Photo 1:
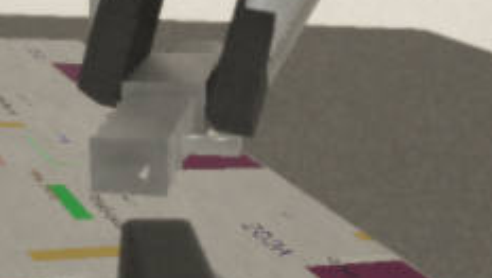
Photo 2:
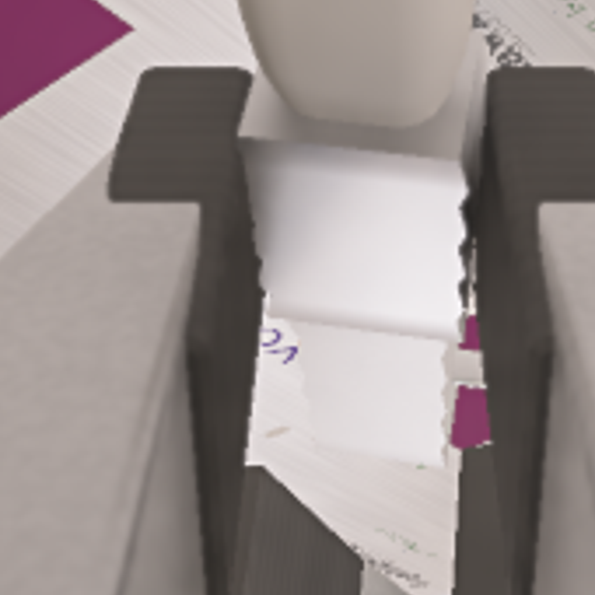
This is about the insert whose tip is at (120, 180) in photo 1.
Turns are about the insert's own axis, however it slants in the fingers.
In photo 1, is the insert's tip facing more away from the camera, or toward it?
Toward
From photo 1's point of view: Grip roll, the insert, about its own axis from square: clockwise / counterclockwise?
Counterclockwise
